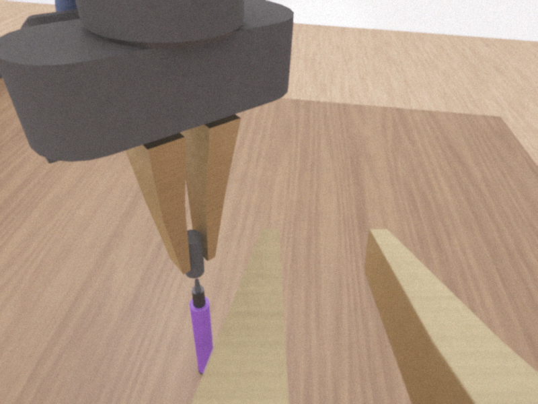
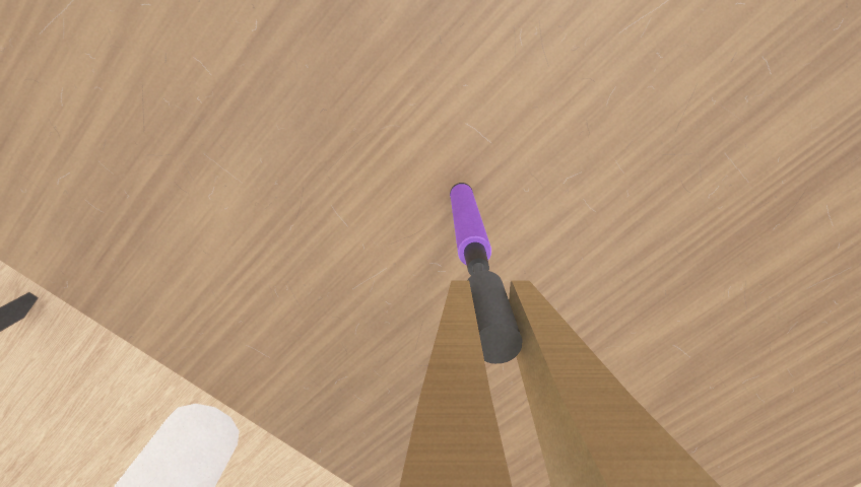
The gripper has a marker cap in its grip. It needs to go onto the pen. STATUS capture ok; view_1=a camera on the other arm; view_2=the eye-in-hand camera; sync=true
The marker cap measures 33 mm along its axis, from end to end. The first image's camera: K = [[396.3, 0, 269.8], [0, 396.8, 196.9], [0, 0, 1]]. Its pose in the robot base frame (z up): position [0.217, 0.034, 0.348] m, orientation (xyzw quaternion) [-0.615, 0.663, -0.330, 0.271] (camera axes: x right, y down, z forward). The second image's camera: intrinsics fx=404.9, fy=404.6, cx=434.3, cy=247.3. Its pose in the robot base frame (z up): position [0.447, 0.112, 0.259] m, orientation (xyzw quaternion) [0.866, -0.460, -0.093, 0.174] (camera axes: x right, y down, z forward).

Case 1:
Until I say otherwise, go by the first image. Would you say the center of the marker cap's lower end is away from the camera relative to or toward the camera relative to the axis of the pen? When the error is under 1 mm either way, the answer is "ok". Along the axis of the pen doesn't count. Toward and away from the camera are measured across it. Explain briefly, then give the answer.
The first image: leading end at [194, 271], pen at [196, 280]
The second image: leading end at [483, 287], pen at [481, 280]
Let g be the gap along the axis, d the offset away from the first image's camera, and s the offset to the right in the first image
s ≈ -0.7 mm
In the first image it looks 6.3 mm out along the axis: 0.63 g + 0.77 d = 6.3
In the second image it looks 2.5 mm out along the axis: 0.47 g - 0.67 d + 0.57 s = 2.5
Solving: g = 8.2 mm, d = 1.4 mm
=> away

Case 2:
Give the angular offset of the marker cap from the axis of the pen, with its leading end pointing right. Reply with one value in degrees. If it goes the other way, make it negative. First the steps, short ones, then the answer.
Leading end at [194, 271]
30 mm back along its center line: [191, 240]
If it were straight, that would be at [191, 240]
The difference has a component of 0.3 px right
At about 1.58 px/mm, that's 0.3 / 1.58 = 0.2 mm
Its back end leans asin(0.2 / 30) = 0° that way
=> 0
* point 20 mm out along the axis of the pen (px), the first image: [194, 261]
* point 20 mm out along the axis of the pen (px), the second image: [487, 308]
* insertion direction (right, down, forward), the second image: [0.00, -0.39, 0.92]
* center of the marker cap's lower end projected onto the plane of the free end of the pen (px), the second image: [481, 276]
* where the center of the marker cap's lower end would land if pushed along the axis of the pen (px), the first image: [195, 278]
